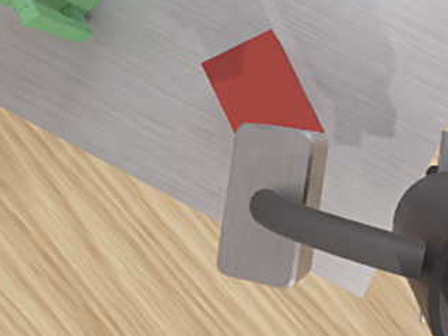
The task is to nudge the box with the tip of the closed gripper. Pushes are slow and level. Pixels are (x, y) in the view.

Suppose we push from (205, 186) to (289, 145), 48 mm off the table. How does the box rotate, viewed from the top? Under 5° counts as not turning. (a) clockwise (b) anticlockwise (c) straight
b
